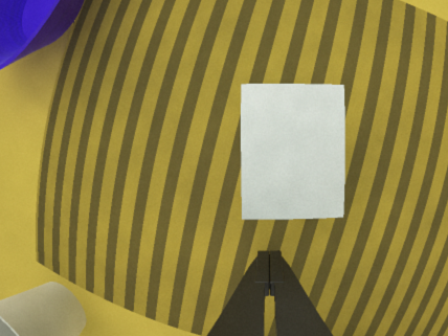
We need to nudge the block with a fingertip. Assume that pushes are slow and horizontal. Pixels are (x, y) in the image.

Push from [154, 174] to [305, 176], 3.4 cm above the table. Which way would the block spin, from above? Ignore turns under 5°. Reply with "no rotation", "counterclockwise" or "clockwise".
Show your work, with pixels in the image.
In the image, it goes mostly right.
The center of mass is at [288, 149].
The push's line passes below the center of mass.
Pushing right, below the center of mass, turns it counterclockwise.
Answer: counterclockwise
